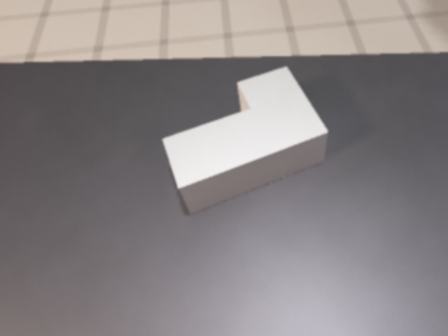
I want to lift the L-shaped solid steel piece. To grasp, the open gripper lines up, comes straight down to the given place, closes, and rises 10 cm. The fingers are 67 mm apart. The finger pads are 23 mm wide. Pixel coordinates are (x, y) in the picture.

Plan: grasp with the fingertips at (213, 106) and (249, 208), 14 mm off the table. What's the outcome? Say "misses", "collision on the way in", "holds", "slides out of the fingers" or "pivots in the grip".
holds
